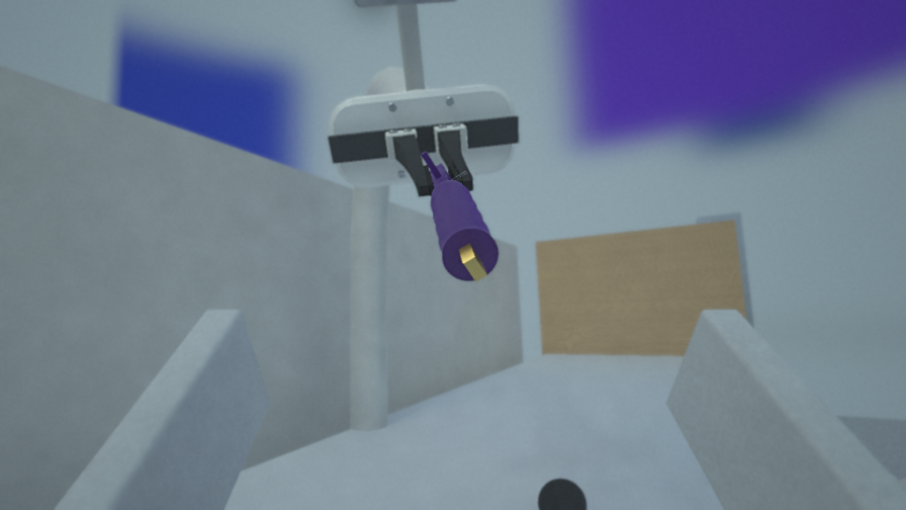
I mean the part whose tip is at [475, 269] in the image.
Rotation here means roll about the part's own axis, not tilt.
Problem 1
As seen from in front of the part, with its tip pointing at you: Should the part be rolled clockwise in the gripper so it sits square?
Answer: yes
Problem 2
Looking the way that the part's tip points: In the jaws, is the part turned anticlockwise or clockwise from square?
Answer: clockwise
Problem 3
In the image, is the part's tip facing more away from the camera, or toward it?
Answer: toward
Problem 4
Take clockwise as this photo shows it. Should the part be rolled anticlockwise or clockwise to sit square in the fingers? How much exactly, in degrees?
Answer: clockwise, 27°
